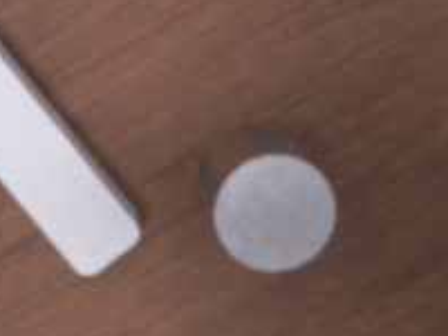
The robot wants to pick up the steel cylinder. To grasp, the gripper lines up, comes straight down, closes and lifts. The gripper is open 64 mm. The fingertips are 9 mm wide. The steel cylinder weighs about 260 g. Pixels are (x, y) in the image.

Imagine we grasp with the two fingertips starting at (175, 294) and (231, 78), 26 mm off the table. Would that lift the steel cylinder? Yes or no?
No
